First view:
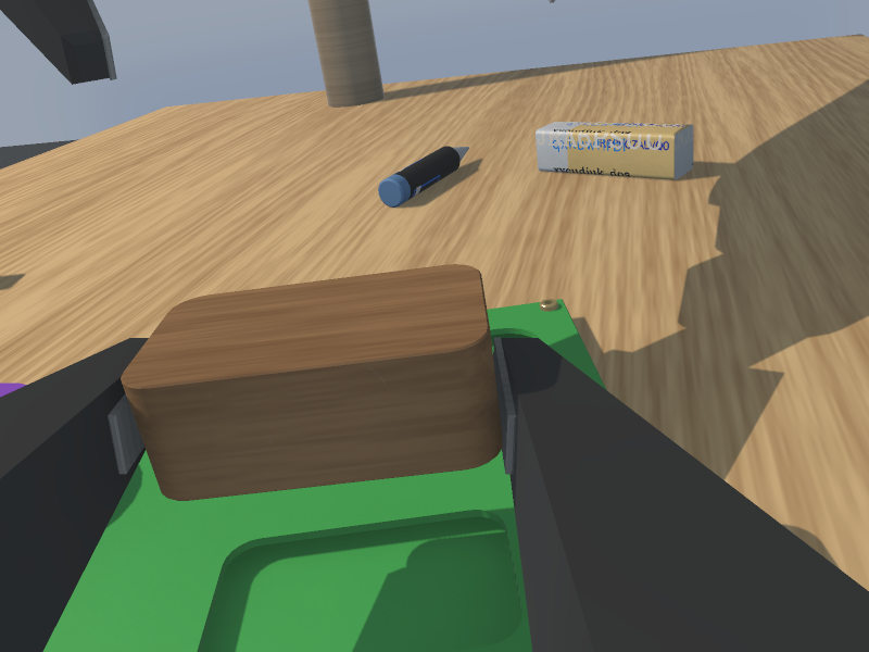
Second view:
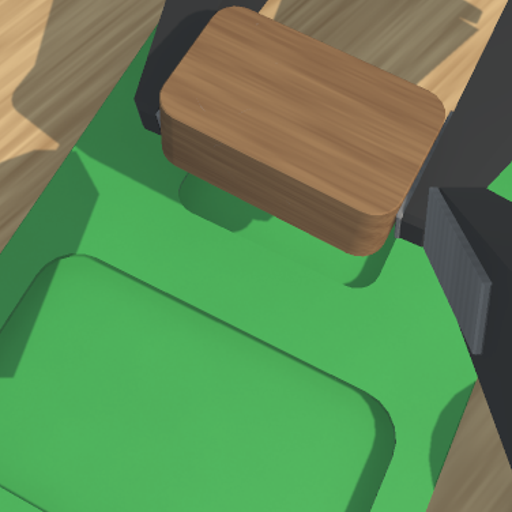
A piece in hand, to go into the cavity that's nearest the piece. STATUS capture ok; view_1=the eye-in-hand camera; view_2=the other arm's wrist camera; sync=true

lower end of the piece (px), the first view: [337, 426]
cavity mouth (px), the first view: [361, 585]
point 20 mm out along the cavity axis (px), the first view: [342, 503]
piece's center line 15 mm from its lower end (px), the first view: [321, 354]
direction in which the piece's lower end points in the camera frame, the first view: [0.13, 0.89, 0.43]
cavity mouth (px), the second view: [295, 195]
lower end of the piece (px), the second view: [292, 152]
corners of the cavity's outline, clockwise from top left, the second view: [228, 104], [419, 189], [369, 297], [169, 202]
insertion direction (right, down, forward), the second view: [-0.01, 0.48, 0.88]
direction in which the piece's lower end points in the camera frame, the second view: [-0.01, 0.48, 0.88]
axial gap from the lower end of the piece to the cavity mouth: 32.6 mm
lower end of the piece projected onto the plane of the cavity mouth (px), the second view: [281, 212]
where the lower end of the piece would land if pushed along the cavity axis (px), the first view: [368, 561]

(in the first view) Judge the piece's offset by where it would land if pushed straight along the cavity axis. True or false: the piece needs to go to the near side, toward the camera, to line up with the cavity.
True

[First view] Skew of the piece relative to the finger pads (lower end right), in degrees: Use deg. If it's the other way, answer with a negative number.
8

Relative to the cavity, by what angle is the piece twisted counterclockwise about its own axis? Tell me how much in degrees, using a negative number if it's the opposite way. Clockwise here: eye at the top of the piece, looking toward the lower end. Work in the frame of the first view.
-2

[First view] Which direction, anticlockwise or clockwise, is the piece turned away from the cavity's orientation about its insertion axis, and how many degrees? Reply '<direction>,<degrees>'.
clockwise,2

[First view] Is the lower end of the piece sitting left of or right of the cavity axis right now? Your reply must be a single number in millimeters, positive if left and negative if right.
-2.3

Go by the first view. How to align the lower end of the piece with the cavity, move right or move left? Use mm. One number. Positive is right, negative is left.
-2.3
